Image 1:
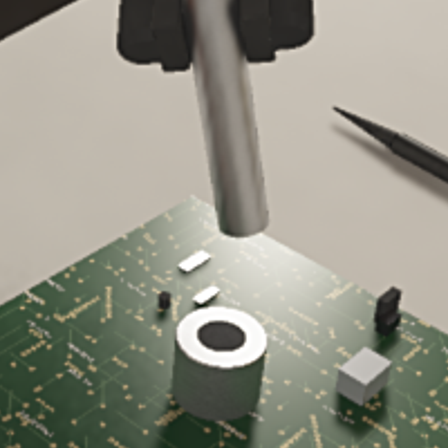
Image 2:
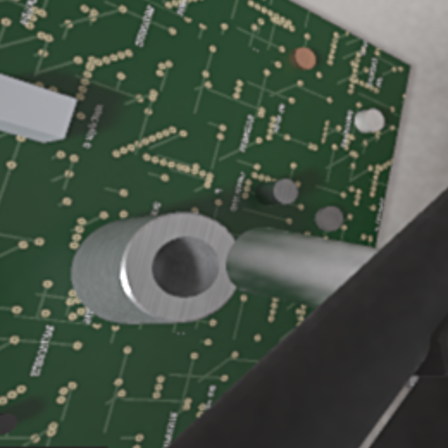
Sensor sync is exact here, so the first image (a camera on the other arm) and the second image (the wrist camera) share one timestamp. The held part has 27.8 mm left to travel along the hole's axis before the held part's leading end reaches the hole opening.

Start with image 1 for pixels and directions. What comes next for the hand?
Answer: Tilt the held part's rear end 13° right, pivoting on its tip. Move the held part 2 mm left and 4 mm towards the camera. Then slide it straight in.
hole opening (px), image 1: [221, 336]
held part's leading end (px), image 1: [243, 223]
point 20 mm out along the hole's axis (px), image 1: [229, 263]
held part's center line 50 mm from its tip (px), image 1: [211, 6]
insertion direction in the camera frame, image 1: [-0.07, 0.84, 0.53]
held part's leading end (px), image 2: [258, 259]
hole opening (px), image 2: [186, 267]
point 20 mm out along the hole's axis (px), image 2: [256, 262]
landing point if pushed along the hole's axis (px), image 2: [157, 266]
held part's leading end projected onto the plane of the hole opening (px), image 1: [232, 324]
